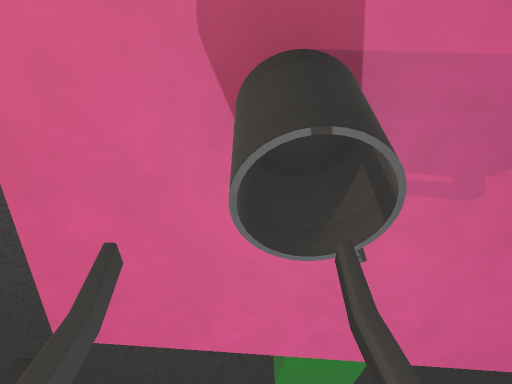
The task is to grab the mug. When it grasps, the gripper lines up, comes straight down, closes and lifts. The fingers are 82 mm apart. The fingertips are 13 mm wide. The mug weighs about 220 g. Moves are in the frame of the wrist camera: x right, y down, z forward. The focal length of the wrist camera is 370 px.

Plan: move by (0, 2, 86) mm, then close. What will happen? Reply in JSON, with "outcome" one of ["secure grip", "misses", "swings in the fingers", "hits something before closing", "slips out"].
{"outcome": "misses"}
